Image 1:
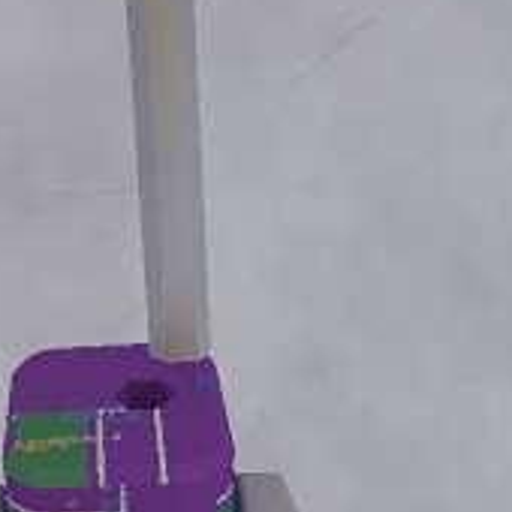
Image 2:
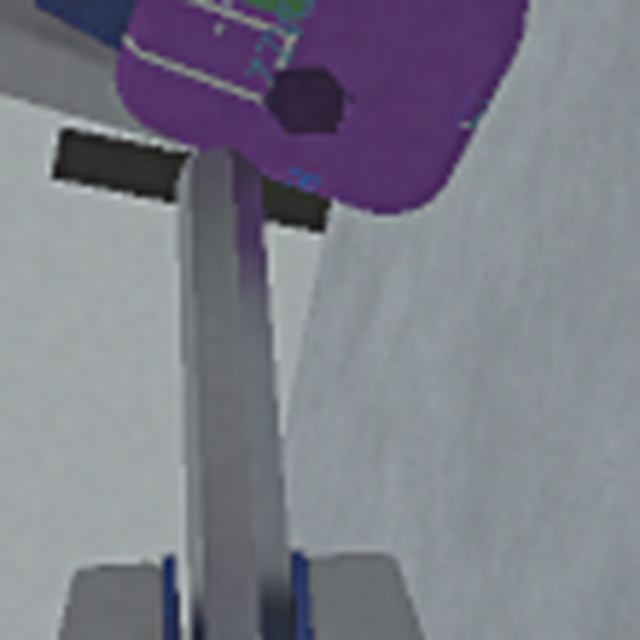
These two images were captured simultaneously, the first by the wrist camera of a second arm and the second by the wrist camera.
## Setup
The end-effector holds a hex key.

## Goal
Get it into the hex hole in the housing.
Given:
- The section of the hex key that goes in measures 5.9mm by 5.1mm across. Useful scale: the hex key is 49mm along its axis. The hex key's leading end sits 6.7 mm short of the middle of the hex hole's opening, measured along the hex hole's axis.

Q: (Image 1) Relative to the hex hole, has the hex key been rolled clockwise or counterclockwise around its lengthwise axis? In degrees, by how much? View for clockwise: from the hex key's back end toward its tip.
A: 2° counterclockwise
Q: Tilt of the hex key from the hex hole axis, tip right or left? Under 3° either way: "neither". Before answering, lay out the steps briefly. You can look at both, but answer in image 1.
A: Tip at (180, 356)
30 mm back along its center line: (161, 31)
If it were straight, that would be at (176, 40)
The difference has a component of 13.7 px left
At about 11.91 px/mm, that's 13.7 / 11.91 = 1.2 mm
Its back end leans asin(1.2 / 30) = 2° that way, so its tip points right
Final answer: neither
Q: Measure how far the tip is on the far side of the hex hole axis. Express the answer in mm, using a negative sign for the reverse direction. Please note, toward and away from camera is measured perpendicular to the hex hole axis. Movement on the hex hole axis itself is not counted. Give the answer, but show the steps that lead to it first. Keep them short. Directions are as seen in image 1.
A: Image 1: tip at (180, 356), hex hole at (143, 393)
Image 2: tip at (218, 174), hex hole at (307, 102)
Let g be the gap along the axis, d the offset away from image 1's camera, and s the offset to the right in image 1
s ≈ 3.7 mm
In image 1 it looks 3.4 mm out along the axis: 0.84 g + 0.54 d - 0.01 s = 3.4
In image 2 it looks -4.7 mm across the axis (right is positive): 0.98 d - 0.19 s = -4.7
Solving: g = 6.7 mm, d = -4.1 mm
Final answer: -4.1
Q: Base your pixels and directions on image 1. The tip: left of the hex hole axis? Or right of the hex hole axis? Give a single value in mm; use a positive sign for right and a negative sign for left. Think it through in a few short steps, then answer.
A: Tip at (180, 356), hex hole at (143, 393)
Gap along the axis ≈ 6.7 mm
Pushed straight in, it lands at (181, 414)
Its miss has a component of 36.8 px right
Scale that way ≈ 9.83 px/mm
Offset = 36.8 / 9.83 = 3.7 mm
Final answer: 3.7
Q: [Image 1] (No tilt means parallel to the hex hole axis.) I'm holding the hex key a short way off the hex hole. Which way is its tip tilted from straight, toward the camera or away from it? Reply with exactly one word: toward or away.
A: toward
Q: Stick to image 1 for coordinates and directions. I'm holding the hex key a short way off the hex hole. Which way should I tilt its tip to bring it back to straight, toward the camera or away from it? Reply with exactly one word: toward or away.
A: away
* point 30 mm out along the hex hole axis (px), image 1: (134, 108)
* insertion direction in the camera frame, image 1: [0.07, 0.85, 0.52]
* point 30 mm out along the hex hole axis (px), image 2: (232, 390)
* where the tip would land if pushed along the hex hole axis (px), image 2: (235, 119)
